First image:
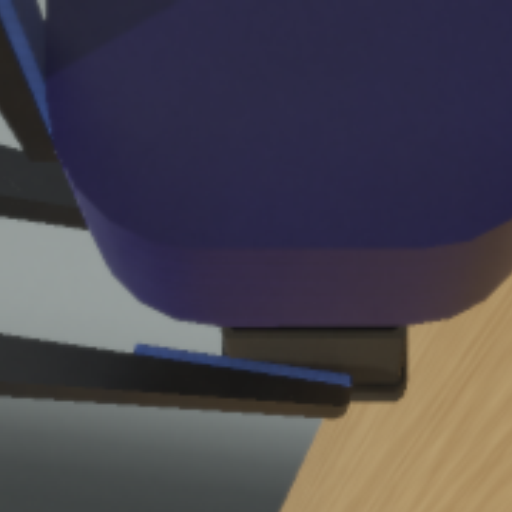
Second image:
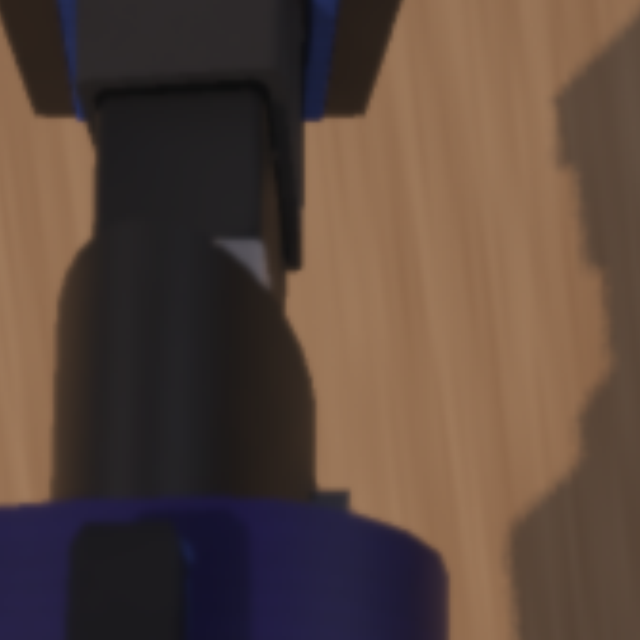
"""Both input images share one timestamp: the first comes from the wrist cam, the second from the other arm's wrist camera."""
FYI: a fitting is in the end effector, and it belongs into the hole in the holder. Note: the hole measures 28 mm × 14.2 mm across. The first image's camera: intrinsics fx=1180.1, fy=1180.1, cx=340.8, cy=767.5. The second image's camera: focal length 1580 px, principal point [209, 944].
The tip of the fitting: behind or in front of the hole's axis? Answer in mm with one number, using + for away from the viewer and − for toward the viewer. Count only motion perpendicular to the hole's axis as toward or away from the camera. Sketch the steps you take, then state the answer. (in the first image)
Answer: The first image: tip at [314, 287], hole at [314, 287]
The second image: tip at [199, 188], hole at [199, 185]
Let g be the gap along the axis, d the offset away from the first image's camera, and s the offset to the right in the first image
s ≈ 0.0 mm
In the first image it looks 0.1 mm out along the axis: 0.4 g + 0.92 d = 0.1
In the second image it looks 0.2 mm out along the axis: 0.85 g - 0.07 d + 0.52 s = 0.2
Solving: g = 0.2 mm, d = 0.0 mm
=> 0.0
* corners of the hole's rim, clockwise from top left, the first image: [227, 244], [400, 244], [401, 330], [228, 331]
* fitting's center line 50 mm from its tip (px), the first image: [310, 113]
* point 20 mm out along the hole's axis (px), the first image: [313, 229]
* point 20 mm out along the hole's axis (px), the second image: [197, 404]
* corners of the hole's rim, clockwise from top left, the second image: [89, 88], [268, 77], [290, 265], [144, 273]
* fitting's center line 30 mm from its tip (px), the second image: [191, 518]
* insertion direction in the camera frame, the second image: [0.01, -0.99, 0.10]
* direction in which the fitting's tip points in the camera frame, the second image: [0.02, -0.99, 0.10]
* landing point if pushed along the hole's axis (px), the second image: [199, 185]
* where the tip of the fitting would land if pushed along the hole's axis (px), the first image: [314, 287]
